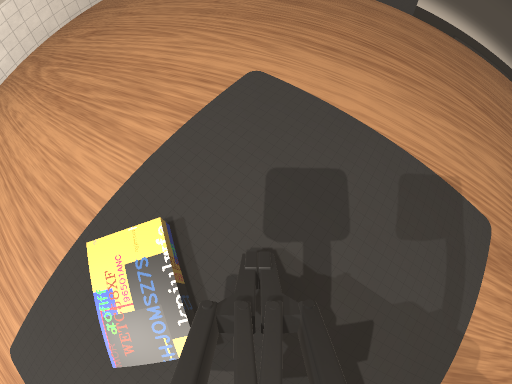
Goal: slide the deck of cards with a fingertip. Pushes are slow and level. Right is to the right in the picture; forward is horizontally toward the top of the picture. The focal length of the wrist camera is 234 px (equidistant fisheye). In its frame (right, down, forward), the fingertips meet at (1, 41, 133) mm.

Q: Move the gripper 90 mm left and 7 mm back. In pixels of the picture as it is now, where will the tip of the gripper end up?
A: (119, 265)

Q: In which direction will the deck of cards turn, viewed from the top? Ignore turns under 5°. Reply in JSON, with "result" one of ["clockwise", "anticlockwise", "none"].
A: {"result": "anticlockwise"}
